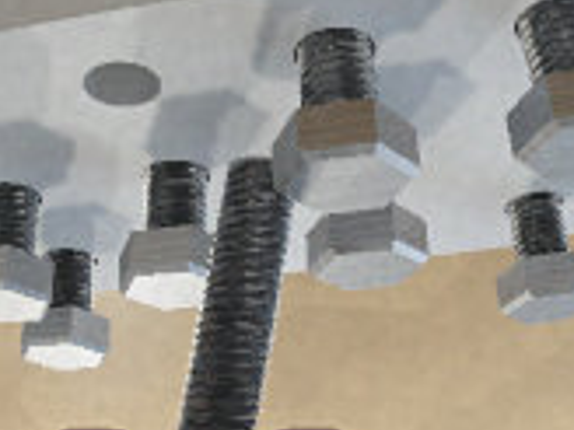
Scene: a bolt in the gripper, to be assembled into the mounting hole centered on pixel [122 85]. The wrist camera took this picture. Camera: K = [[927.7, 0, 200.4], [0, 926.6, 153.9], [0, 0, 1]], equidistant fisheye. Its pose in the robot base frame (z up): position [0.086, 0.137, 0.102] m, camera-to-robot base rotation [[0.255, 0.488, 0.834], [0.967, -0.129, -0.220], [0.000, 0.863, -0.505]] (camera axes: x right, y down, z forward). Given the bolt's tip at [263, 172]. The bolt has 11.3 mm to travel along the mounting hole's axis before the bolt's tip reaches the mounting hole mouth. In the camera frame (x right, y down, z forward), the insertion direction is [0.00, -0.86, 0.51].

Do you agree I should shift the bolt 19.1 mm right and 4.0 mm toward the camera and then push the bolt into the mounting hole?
No. That move goes the wrong way. Tilt the bolt's rear end 11° right, pivoting on its tip. Shift the bolt 19.1 mm left and 4.0 mm toward the camera. Then guide it straight in.
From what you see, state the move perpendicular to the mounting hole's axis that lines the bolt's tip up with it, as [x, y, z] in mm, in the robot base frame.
[-8.9, -17.3, 0.0]
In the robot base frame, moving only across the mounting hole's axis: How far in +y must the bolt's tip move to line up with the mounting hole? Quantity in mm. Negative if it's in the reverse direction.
-17.3
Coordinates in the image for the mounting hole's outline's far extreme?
[124, 106]
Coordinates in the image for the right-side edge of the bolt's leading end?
[298, 178]
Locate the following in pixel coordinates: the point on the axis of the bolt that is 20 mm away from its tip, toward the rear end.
[238, 312]
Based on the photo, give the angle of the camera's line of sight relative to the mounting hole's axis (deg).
56
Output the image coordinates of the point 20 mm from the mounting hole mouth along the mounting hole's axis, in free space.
[115, 217]
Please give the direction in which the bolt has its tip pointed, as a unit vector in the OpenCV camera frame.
[0.18, -0.86, 0.47]
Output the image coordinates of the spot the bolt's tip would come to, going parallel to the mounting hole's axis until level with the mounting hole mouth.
[260, 102]
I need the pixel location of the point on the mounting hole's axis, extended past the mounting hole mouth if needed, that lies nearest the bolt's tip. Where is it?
[118, 156]
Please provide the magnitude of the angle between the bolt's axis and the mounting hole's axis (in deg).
11
